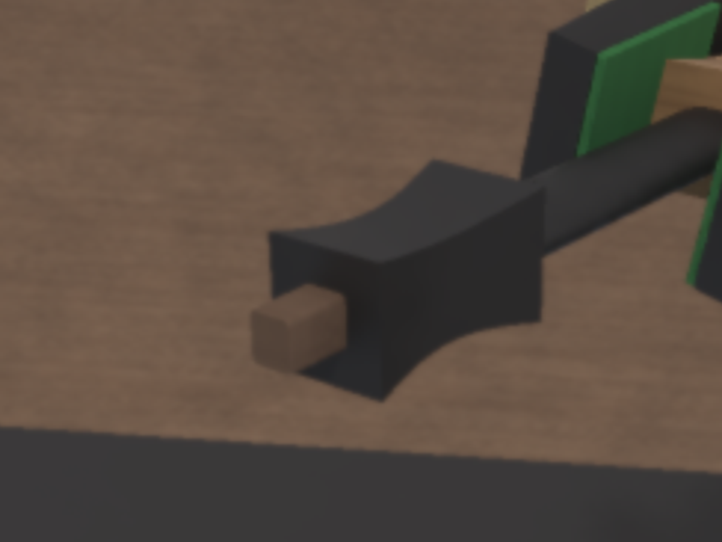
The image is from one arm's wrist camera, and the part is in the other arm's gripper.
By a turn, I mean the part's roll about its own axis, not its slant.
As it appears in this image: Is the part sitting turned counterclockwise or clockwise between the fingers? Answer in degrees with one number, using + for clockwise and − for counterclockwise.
-13
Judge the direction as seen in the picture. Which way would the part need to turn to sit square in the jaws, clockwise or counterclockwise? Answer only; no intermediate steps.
Clockwise
